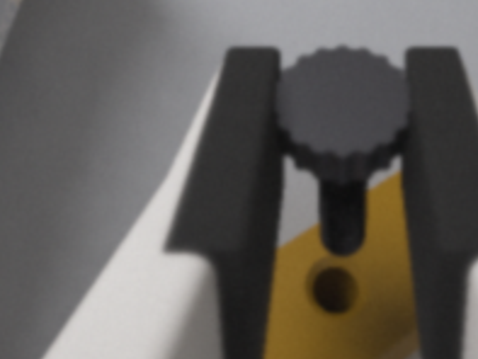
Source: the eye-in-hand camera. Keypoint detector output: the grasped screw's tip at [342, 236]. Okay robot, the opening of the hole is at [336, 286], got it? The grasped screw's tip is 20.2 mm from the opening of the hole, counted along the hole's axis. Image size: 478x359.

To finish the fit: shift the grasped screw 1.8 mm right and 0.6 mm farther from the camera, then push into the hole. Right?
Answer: Not yet. Swing the grasped screw's rear end 9.2 deg right, pivoting on its tip. Then make that move, and slide it straight in.
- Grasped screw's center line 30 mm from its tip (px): [342, 122]
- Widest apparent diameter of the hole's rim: 49 px
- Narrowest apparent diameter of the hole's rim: 46 px
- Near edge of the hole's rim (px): [329, 309]
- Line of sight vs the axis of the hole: 23.8 deg
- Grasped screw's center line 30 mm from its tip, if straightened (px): [374, 135]
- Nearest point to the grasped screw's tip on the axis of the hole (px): [353, 236]
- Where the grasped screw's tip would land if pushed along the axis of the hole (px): [326, 286]
